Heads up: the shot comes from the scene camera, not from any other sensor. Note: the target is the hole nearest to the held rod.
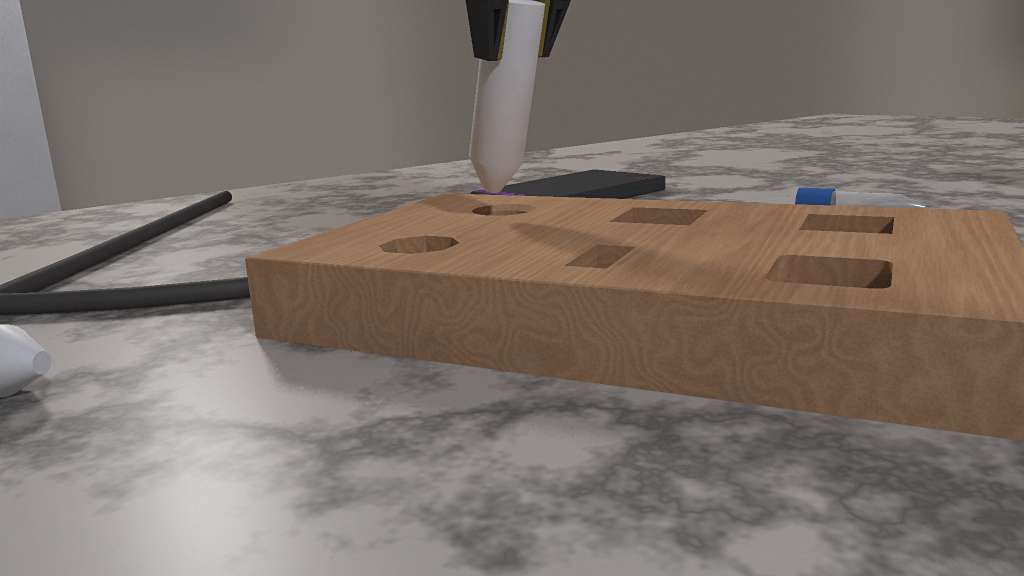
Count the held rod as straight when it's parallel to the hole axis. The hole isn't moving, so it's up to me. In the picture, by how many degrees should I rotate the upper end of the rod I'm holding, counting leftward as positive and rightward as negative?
10°

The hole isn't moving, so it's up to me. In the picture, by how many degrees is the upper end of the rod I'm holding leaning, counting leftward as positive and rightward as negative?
-10°

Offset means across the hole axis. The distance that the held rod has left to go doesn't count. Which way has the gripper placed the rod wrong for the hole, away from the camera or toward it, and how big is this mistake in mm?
Toward the camera, 10.5 mm.

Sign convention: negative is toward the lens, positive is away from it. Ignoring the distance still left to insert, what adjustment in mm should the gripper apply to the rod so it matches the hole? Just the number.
10.5

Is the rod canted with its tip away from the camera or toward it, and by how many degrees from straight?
Tip away from the camera, 9°

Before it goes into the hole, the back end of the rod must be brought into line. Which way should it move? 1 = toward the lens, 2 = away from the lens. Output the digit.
2

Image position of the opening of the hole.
[503, 209]

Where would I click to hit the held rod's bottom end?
[492, 189]

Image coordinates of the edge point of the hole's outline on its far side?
[503, 205]

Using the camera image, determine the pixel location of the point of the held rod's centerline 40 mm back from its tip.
[510, 40]

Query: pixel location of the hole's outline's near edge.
[503, 214]

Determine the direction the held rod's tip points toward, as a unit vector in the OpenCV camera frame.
[-0.13, 0.90, 0.42]

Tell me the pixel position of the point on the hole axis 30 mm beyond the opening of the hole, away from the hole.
[498, 103]

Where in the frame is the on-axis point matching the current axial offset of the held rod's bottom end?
[502, 183]

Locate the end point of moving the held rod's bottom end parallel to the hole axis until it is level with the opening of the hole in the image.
[493, 216]
